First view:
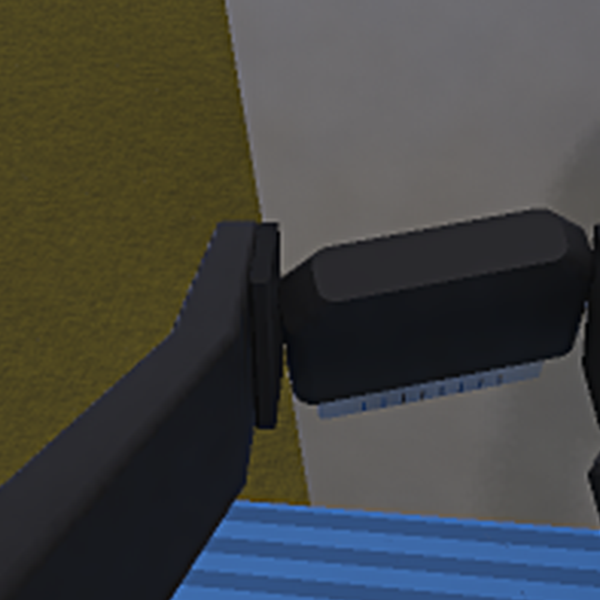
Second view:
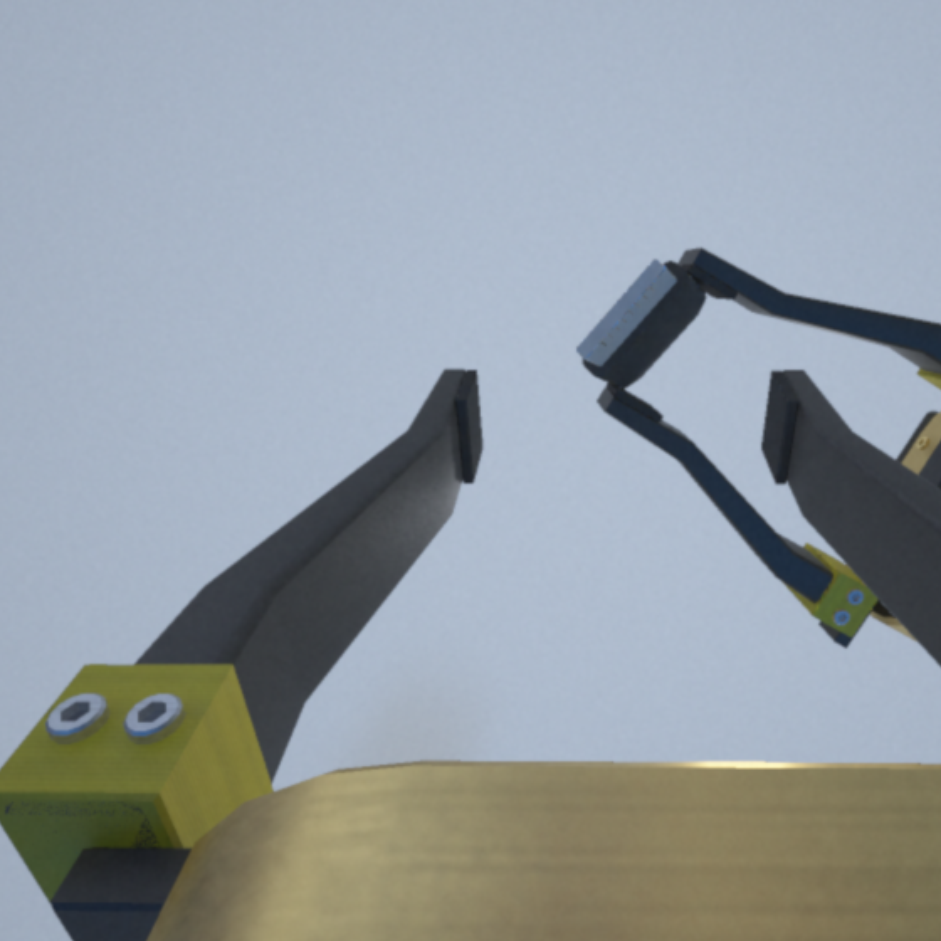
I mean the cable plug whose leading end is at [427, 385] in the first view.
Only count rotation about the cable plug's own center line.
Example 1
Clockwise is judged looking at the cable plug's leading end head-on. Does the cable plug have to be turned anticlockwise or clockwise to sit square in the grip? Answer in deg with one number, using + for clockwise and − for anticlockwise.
-12

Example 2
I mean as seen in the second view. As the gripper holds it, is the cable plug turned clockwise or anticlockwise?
Clockwise

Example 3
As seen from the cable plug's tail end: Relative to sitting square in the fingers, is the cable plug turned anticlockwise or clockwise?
Anticlockwise

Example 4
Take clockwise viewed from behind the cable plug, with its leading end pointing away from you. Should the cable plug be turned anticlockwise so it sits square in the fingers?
No

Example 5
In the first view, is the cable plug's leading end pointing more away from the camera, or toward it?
Away

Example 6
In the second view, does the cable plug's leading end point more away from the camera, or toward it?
Toward
